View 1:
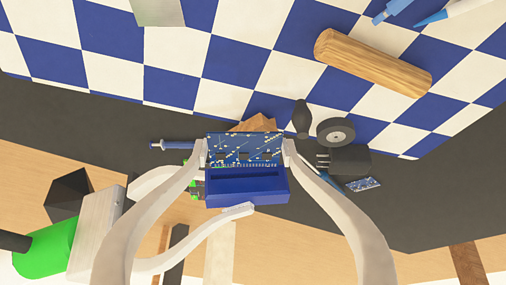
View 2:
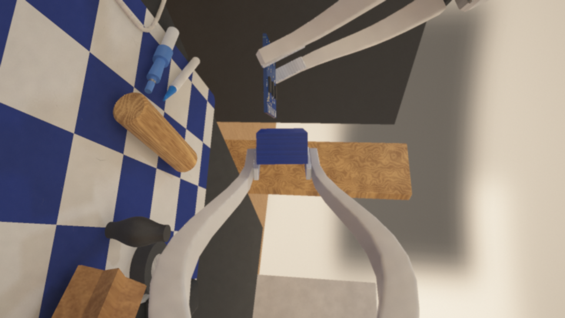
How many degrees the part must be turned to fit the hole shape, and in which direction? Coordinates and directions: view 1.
4.4° counterclockwise
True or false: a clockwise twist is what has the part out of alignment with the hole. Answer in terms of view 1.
True
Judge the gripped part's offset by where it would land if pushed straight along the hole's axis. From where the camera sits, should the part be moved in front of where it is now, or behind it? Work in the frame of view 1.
in front
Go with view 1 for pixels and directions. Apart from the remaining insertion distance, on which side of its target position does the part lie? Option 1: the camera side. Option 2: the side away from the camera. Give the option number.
2
